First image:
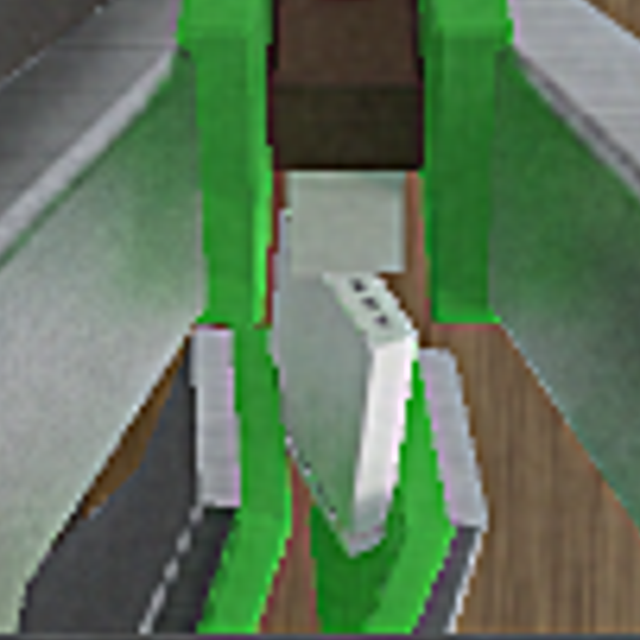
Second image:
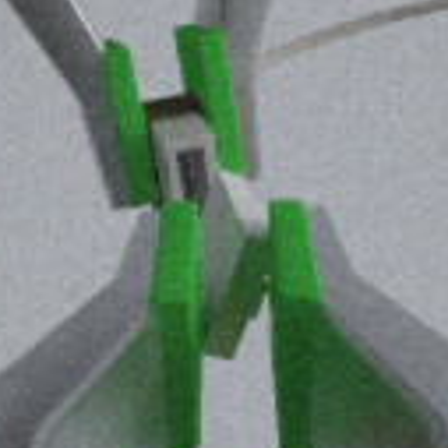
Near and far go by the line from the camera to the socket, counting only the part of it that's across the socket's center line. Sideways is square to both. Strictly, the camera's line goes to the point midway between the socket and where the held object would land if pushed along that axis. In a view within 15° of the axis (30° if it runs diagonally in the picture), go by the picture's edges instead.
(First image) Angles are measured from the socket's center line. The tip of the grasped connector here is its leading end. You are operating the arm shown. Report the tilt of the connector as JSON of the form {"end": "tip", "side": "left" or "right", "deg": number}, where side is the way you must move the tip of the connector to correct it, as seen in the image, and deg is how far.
{"end": "tip", "side": "left", "deg": 5}

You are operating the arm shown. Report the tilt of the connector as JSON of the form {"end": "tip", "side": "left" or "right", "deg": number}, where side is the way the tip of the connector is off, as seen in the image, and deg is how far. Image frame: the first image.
{"end": "tip", "side": "right", "deg": 5}

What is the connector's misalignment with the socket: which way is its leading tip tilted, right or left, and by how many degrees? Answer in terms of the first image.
Right, 5 degrees
